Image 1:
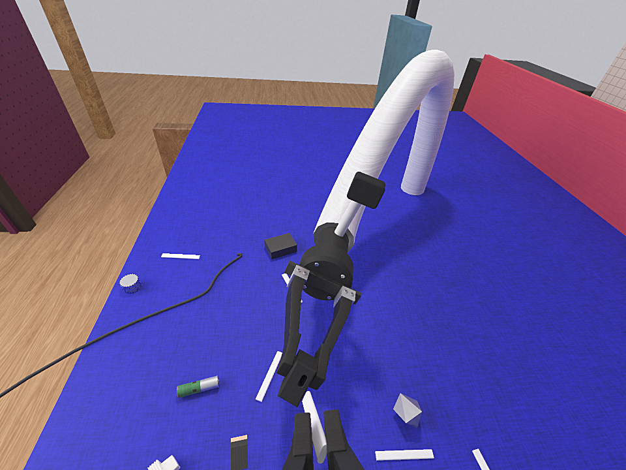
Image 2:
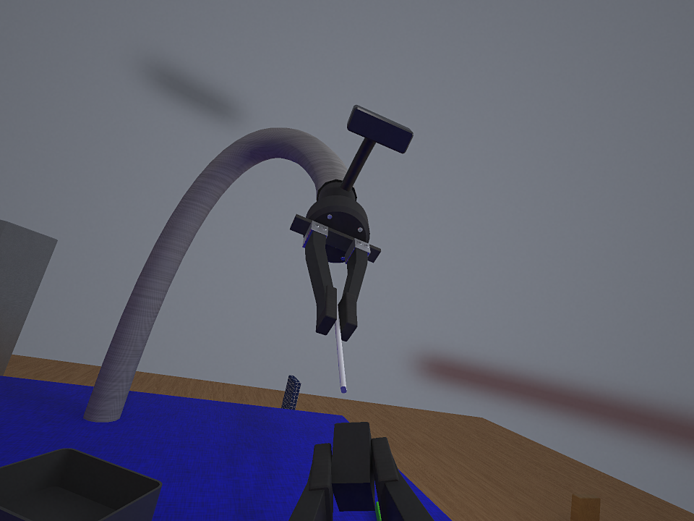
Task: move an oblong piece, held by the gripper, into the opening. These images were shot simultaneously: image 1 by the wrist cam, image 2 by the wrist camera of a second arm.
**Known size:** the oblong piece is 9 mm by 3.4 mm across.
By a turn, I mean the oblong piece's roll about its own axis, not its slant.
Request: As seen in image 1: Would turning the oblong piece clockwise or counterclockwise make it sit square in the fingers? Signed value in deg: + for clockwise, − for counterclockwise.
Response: -32

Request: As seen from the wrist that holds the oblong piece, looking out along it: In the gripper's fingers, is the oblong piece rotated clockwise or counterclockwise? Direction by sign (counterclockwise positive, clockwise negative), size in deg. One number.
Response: -32

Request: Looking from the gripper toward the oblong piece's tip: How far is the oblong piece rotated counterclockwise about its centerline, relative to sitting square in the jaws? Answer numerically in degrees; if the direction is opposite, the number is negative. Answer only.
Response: -32

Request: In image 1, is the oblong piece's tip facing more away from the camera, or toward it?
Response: away

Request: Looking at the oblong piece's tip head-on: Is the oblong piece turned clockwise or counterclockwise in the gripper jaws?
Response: counterclockwise
